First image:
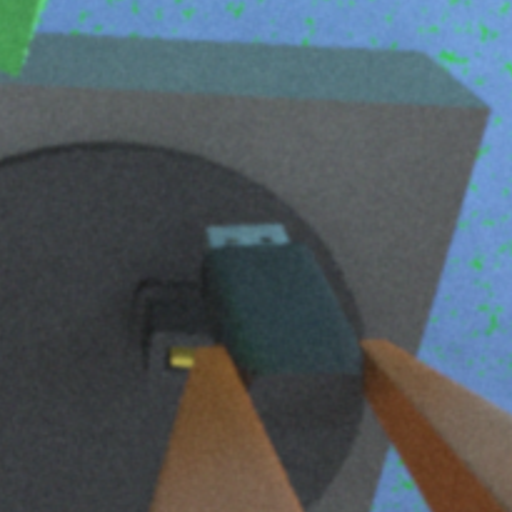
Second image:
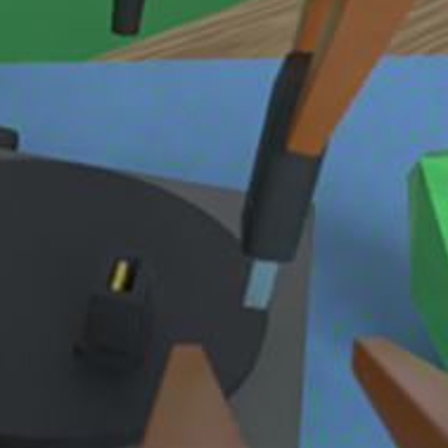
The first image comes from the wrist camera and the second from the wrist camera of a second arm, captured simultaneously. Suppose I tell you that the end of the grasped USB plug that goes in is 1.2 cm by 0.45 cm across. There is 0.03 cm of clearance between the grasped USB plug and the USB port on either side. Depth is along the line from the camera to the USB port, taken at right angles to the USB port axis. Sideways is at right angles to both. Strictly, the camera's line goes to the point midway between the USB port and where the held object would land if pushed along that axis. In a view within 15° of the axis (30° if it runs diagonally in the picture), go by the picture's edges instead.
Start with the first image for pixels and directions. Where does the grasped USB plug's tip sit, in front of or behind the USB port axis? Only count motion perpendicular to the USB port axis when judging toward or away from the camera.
in front

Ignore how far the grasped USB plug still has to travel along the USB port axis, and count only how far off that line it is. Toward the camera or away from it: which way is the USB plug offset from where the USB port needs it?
Toward

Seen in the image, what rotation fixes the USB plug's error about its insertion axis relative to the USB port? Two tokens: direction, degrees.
clockwise 6

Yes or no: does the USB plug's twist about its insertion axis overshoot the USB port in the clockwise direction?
No

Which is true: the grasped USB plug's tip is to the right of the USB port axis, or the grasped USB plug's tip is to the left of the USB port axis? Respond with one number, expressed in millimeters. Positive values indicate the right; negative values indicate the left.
12

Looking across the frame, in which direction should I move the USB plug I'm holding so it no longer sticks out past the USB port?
To the left.
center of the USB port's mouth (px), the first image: (200, 361)
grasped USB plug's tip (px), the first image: (242, 238)
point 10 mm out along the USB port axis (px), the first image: (208, 392)
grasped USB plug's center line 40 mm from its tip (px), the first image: (293, 373)
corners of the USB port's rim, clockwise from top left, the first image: (166, 346), (239, 350), (234, 375), (163, 371)
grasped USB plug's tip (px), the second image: (253, 289)
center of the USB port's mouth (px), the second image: (124, 273)
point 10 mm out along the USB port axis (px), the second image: (130, 232)
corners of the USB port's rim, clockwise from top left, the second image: (117, 253), (141, 258), (131, 293), (106, 288)
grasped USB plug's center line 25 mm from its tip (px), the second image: (282, 179)
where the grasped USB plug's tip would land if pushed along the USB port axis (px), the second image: (249, 304)
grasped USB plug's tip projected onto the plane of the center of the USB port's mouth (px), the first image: (238, 228)
